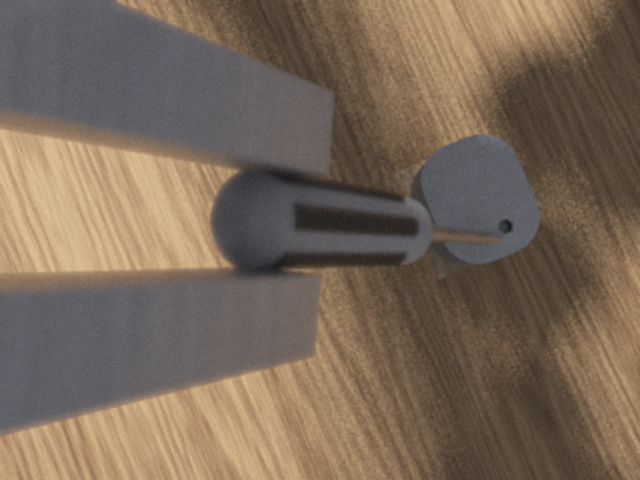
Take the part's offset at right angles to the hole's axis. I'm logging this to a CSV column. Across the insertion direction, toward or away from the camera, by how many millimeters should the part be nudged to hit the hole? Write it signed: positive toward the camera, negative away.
-4.9

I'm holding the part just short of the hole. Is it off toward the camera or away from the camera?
It's off toward the camera.

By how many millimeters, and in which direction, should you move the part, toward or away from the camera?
4.9 mm away from the camera

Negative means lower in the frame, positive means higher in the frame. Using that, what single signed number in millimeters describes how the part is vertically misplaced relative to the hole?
-2.6 mm

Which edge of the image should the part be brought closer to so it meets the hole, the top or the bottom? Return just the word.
top

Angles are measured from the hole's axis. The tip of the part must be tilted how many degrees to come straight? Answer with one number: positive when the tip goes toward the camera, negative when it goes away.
+33°

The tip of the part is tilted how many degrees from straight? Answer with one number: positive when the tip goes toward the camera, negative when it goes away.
-33°
